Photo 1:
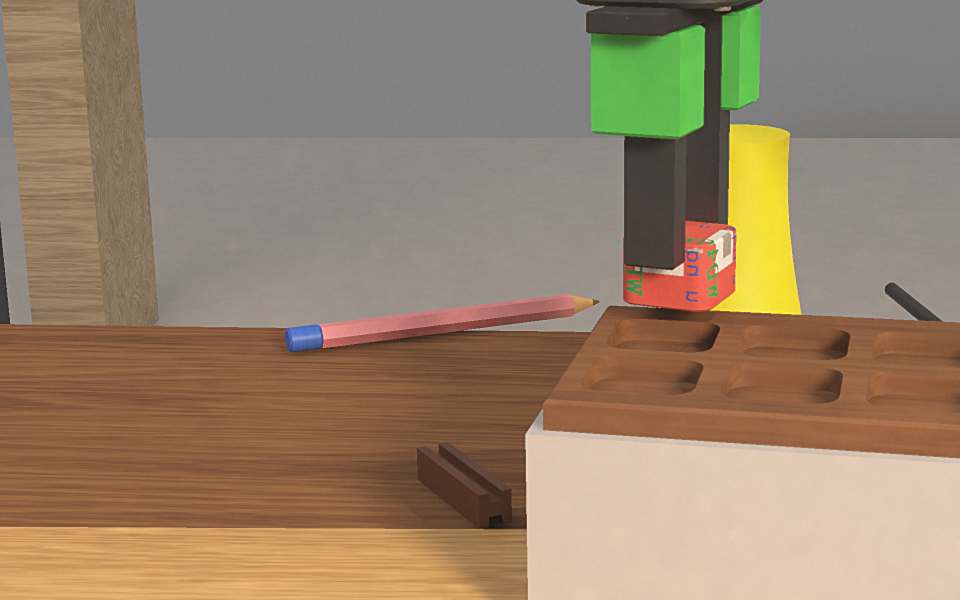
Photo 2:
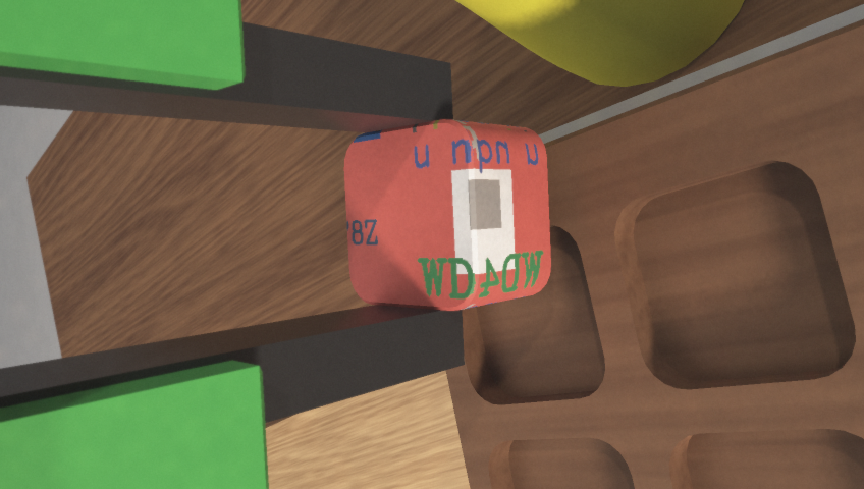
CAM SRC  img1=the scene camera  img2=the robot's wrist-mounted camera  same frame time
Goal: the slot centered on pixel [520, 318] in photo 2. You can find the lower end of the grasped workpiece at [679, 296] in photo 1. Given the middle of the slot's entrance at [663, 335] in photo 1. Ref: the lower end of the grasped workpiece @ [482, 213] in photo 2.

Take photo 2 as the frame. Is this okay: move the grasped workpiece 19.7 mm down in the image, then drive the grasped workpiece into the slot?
No. Roll the grasped workpiece 12.3° counterclockwise, as seen from its back end. Then make that move, and guide it straight in.

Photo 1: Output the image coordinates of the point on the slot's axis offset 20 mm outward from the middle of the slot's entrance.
[664, 269]

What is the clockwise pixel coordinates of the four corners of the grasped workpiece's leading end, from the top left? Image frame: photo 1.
[619, 303], [653, 280], [737, 289], [707, 313]

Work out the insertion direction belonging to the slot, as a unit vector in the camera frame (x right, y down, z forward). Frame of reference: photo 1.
[0.02, 0.96, 0.27]

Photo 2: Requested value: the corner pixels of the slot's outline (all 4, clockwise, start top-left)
[443, 254], [571, 216], [613, 395], [475, 407]

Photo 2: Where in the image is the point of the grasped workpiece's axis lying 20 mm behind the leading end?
[403, 217]

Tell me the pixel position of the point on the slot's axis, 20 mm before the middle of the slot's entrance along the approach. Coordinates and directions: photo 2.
[448, 335]

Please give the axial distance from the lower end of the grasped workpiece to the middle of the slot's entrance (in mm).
6.4 mm

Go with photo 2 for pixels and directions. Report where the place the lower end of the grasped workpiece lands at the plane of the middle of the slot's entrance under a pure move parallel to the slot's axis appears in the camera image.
[504, 212]

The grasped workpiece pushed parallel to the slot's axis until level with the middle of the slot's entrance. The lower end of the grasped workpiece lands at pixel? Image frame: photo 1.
[679, 316]

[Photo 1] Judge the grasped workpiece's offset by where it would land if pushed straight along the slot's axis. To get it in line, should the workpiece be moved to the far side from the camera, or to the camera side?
To the camera side, 19.2 mm.
